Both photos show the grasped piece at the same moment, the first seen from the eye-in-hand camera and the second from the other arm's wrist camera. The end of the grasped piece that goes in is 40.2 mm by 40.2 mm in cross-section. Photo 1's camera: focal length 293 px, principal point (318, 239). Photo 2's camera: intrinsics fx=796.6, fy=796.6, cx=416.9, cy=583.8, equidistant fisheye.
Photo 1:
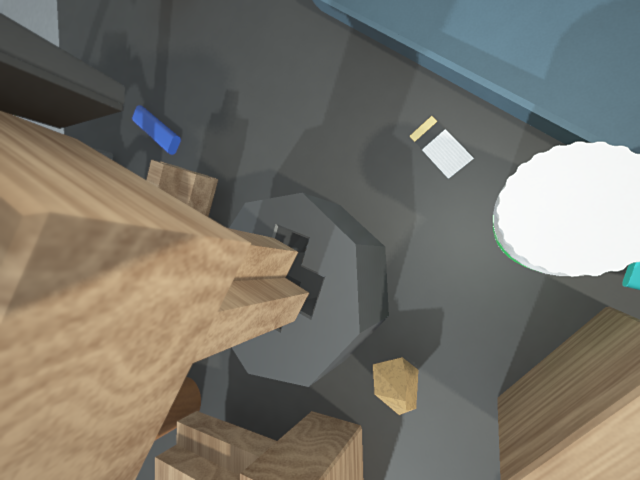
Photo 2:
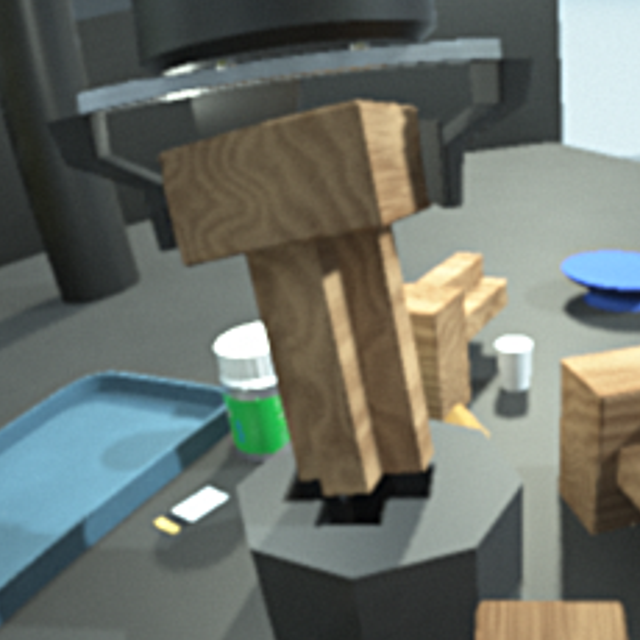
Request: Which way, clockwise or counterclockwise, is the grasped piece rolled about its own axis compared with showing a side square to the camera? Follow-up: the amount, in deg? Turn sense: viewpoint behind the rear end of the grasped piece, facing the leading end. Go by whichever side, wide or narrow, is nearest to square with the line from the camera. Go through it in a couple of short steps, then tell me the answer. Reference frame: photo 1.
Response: Across its leading end, its midline runs from (246, 322) to (285, 244)
Square to the camera, that would run from (269, 329) to (263, 240)
So it's rolled about 34° clockwise
Final answer: 34° clockwise
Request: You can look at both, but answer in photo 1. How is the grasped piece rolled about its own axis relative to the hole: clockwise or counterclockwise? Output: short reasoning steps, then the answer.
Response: Across its leading end, its midline runs from (246, 322) to (285, 244)
Matched to the hole, that would run from (251, 324) to (281, 242)
So it's rolled about 7° clockwise
Final answer: Clockwise
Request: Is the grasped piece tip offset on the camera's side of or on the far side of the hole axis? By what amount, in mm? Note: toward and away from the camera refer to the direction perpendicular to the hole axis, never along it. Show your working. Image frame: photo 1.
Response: Photo 1: leading end at (266, 283), hole at (278, 277)
Photo 2: leading end at (366, 466), hole at (359, 482)
Let g be the gap along the axis, d the offset away from photo 1's camera, and s the offset downward in photo 1
s ≈ 2.3 mm
In photo 1 it looks 5.7 mm out along the axis: 0.62 g + 0.78 d - 0.01 s = 5.7
In photo 2 it looks 4.6 mm out along the axis: 0.84 g - 0.52 d + 0.14 s = 4.6
Solving: g = 6.5 mm, d = 2.2 mm
Final answer: 2.2 mm to the far side
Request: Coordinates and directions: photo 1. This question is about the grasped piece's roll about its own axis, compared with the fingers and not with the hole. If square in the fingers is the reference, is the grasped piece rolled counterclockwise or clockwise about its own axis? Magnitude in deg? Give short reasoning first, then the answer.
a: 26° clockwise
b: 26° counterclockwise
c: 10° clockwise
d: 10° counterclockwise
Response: Across its leading end, its midline runs from (246, 322) to (285, 244)
Square in the fingers, that would run from (263, 328) to (268, 240)
So it's rolled about 26° clockwise
Final answer: a
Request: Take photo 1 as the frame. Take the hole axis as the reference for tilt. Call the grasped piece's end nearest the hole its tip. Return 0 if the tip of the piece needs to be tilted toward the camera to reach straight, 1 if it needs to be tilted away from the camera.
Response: 0
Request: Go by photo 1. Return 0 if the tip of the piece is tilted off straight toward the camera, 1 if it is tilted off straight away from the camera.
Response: 1
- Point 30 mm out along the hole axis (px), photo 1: (229, 282)
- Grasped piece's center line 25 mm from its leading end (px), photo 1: (233, 287)
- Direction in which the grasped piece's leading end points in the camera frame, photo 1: [0.33, 0.10, 0.94]
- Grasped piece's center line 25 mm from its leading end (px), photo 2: (350, 390)
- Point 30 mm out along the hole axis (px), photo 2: (347, 398)
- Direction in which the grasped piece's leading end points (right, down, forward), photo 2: [0.17, 0.85, 0.49]
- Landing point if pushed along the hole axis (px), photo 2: (369, 483)
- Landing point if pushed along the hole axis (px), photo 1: (274, 282)
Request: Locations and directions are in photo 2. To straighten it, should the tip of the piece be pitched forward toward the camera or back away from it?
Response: The tip should be pitched back away from the camera.
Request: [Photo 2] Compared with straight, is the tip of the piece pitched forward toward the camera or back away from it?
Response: The tip is pitched forward toward the camera.
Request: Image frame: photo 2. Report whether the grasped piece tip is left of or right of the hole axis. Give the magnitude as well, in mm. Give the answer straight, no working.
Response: 2.8 mm right
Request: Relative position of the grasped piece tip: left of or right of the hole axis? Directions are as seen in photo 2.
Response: Right
